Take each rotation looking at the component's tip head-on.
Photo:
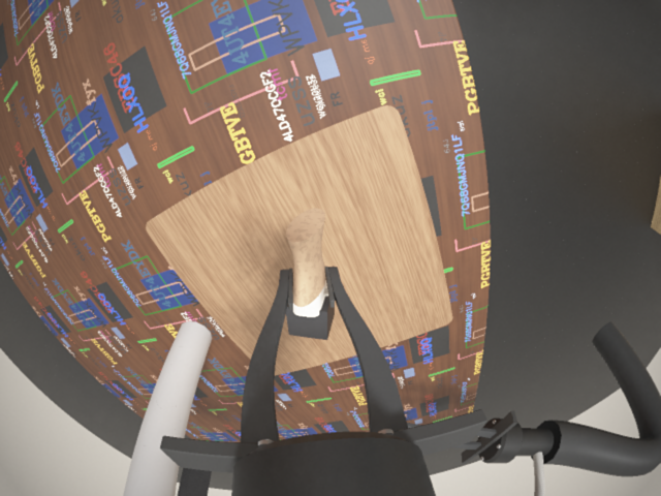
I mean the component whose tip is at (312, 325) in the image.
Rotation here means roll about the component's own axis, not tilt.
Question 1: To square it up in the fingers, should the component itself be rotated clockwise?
Yes
